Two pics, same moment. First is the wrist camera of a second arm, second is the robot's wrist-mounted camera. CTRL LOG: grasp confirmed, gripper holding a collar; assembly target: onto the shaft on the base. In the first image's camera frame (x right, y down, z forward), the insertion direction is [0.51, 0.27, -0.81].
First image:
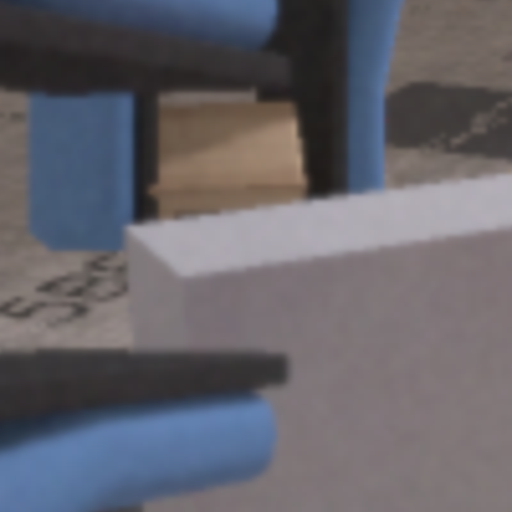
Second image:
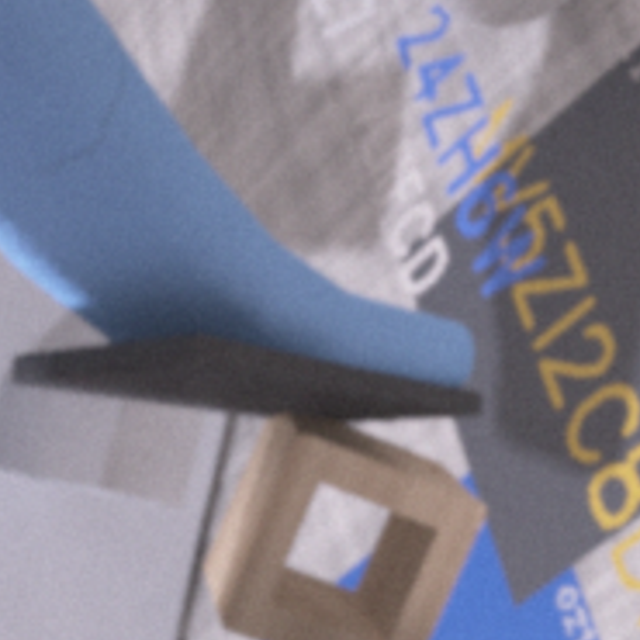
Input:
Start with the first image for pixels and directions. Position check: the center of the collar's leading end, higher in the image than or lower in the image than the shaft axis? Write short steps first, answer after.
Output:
Leading end at [224, 248], shaft at [273, 275]
Gap along the axis ≈ 22.8 mm
Pushed straight on, it lands at [307, 313]
Its miss has a component of 43.4 px down in the image
Scale that way ≈ 10.01 px/mm
Offset = 43.4 / 10.01 = 4.3 mm
Final answer: lower
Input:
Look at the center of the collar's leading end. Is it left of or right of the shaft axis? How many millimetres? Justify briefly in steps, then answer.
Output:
Leading end at [224, 248], shaft at [273, 275]
Gap along the axis ≈ 22.8 mm
Pushed straight on, it lands at [307, 313]
Its miss has a component of 32.0 px right
Scale that way ≈ 10.19 px/mm
Offset = 32.0 / 10.19 = 3.1 mm
Final answer: 3.1 mm right
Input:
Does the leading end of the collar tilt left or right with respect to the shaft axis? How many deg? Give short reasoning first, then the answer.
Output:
Leading end at [224, 248]
10 mm back along its center line: [219, 185]
If it were straight, that would be at [193, 223]
The difference has a component of 25.1 px right
At about 9.02 px/mm, that's 25.1 / 9.02 = 2.8 mm
Its back end leans asin(2.8 / 10) = 16° that way, so its leading end points left
Final answer: 16 degrees left
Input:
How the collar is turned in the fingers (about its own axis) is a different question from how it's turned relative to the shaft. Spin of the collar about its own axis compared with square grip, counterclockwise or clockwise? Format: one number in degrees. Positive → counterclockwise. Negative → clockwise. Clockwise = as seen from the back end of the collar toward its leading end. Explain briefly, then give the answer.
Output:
Across its leading end, its midline runs from [143, 251] to [304, 244]
Square in the fingers, that would run from [147, 231] to [299, 264]
So it's rolled about 20° clockwise
Final answer: -20
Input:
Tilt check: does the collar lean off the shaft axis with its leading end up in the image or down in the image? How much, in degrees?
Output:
24 degrees down
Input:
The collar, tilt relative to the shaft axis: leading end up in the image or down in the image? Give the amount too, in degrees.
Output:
24 degrees down
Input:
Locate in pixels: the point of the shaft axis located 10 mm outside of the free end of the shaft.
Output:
[235, 246]
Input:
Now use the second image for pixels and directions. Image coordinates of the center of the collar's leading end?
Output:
[324, 517]
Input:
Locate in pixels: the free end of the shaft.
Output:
[154, 449]
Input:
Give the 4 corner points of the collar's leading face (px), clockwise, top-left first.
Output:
[276, 394], [447, 464], [372, 632], [201, 571]
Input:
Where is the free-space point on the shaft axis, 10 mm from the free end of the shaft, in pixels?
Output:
[211, 457]
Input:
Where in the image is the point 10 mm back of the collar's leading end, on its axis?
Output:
[345, 551]
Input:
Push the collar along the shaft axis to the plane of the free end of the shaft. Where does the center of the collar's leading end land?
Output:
[181, 491]
